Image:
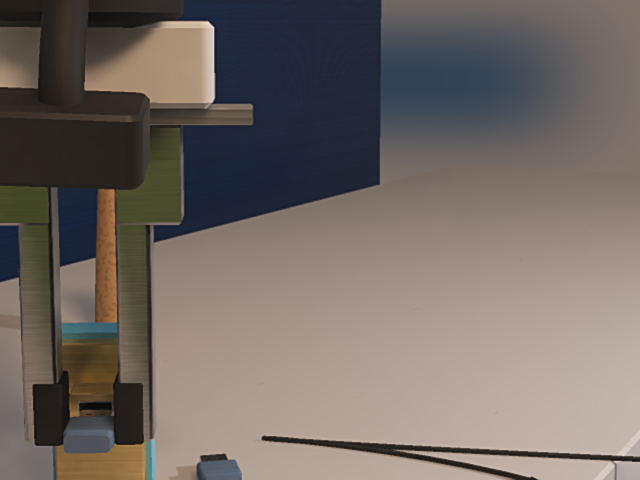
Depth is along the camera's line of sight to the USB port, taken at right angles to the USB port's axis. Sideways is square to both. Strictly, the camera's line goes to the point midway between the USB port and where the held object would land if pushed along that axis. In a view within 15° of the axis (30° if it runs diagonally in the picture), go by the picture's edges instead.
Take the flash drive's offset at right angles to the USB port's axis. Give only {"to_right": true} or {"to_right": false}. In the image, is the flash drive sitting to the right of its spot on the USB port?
{"to_right": true}
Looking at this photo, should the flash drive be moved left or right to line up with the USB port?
It should be moved left.
